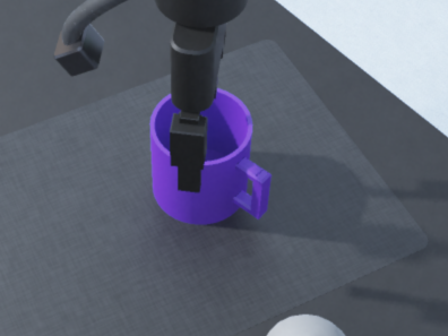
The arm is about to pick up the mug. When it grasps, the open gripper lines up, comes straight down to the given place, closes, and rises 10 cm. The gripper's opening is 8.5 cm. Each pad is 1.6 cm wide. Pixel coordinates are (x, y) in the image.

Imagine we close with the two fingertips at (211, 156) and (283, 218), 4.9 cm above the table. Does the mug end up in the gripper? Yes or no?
Yes
